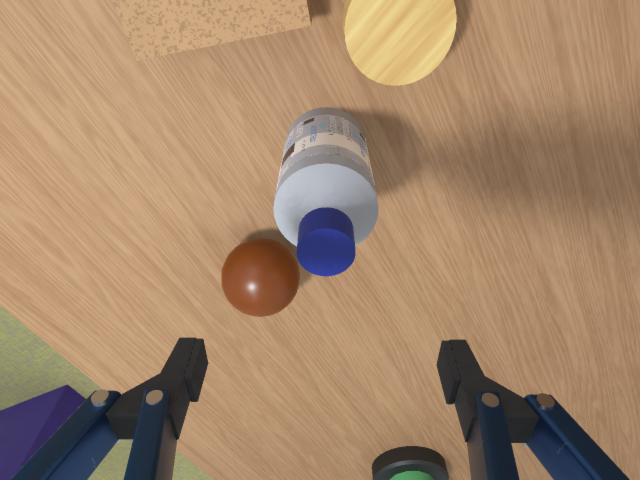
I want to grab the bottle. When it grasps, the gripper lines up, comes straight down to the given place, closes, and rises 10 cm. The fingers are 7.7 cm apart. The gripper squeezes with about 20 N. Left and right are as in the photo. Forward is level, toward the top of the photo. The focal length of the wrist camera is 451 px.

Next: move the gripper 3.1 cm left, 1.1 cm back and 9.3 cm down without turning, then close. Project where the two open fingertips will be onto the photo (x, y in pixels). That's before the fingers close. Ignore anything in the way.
(187, 226) and (337, 227)

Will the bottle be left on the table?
Yes

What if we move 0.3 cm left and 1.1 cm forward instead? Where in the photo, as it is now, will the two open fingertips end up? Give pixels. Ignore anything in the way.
(191, 325) and (434, 327)

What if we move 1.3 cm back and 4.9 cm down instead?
(235, 284) and (410, 286)
